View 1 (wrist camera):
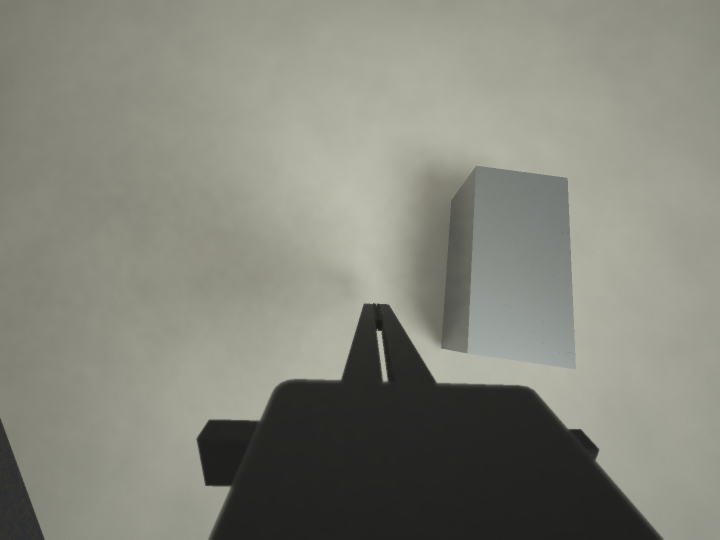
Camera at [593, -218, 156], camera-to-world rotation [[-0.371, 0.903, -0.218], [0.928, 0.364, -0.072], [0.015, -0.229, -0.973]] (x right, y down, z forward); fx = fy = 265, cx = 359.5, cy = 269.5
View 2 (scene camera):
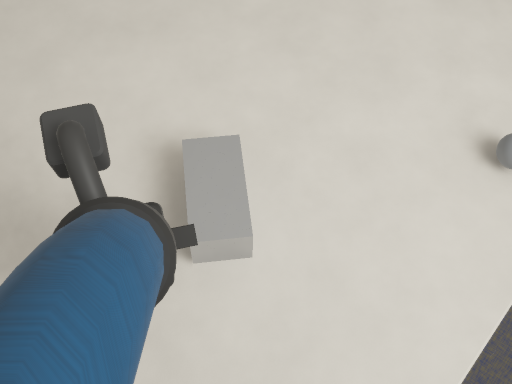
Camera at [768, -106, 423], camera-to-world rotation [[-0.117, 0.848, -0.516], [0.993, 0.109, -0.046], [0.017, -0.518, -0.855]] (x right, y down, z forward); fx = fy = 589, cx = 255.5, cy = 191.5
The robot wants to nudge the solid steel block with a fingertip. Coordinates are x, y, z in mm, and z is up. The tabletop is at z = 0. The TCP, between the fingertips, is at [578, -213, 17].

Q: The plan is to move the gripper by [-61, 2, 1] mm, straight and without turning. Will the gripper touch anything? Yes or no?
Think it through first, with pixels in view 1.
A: Path of the gripper's tip: [375, 308] to [418, 208]
Height above the table: 17 mm to 18 mm
Nothing is in the way.
Answer: No

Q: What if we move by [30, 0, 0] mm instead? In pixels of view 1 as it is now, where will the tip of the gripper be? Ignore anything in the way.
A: [354, 364]

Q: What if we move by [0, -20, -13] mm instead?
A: [342, 297]

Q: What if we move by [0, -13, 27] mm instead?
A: [352, 291]

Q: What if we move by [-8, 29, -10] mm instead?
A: [427, 315]

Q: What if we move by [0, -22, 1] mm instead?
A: [336, 291]

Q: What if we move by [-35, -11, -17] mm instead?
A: [377, 250]
